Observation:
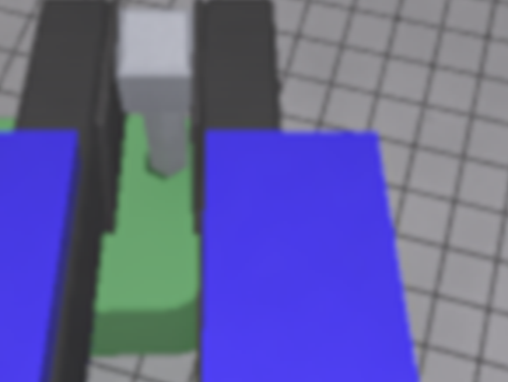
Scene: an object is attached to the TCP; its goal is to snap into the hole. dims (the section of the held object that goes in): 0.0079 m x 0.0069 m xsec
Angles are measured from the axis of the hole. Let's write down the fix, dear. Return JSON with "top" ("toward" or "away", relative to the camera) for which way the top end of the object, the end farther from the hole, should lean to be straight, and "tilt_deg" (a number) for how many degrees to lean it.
{"top": "away", "tilt_deg": 6.6}
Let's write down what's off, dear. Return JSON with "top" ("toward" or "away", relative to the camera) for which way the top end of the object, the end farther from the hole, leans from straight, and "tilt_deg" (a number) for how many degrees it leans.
{"top": "toward", "tilt_deg": 6.6}
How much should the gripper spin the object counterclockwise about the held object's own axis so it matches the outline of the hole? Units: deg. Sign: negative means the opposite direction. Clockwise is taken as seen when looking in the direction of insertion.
0.0
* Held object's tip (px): (169, 157)
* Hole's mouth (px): (164, 161)
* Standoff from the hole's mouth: 1.4 mm
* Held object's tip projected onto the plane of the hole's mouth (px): (170, 161)
